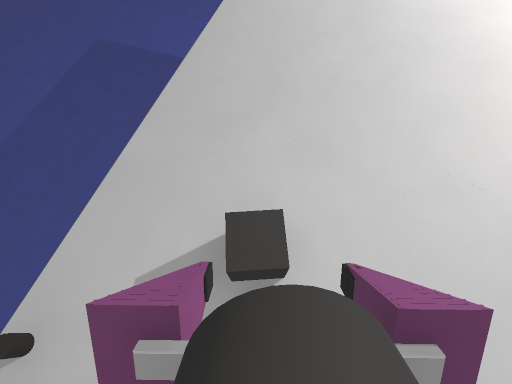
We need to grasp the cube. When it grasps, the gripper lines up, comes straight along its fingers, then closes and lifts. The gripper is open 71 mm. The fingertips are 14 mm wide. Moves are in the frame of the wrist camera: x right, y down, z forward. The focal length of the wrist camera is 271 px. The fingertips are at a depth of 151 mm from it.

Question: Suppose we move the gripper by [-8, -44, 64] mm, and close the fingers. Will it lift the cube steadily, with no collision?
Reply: No

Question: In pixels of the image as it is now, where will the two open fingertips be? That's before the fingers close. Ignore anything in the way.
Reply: [215, 193] and [304, 194]

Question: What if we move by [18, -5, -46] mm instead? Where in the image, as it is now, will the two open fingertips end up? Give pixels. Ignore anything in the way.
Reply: [241, 296] and [426, 298]

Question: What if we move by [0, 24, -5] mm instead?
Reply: [211, 320] and [343, 322]
